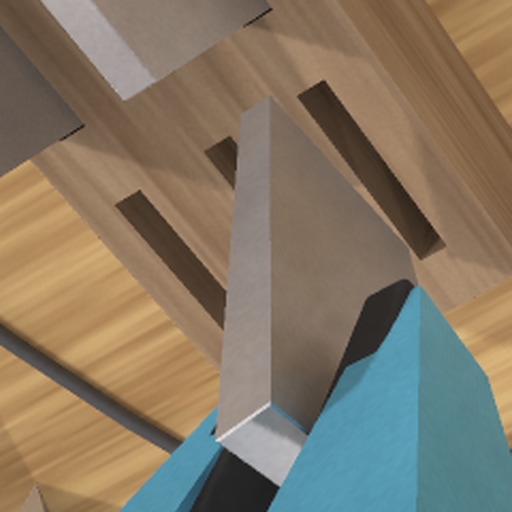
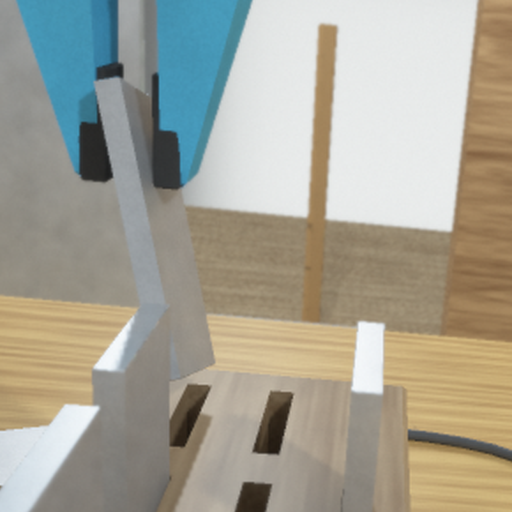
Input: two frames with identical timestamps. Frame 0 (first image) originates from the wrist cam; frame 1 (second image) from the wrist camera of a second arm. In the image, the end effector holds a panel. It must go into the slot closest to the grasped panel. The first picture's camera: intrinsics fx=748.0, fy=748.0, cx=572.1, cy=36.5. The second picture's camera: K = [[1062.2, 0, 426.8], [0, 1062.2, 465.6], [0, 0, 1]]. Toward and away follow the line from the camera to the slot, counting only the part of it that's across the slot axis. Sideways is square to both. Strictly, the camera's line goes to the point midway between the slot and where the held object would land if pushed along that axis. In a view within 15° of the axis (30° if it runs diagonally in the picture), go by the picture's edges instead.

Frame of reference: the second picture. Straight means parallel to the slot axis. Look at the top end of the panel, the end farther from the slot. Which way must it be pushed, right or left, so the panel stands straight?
Right
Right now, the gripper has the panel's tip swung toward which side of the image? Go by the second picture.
Right
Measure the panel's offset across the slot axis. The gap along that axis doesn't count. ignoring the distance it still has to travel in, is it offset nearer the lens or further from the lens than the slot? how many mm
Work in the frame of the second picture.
nearer the lens, 6 mm
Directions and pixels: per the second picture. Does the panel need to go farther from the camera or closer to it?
Farther from the camera, by 6 mm.
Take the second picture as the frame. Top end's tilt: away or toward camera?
away
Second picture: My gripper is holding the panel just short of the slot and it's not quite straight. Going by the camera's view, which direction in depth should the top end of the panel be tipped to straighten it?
Toward the camera
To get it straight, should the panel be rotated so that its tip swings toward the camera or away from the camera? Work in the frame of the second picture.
Away from the camera
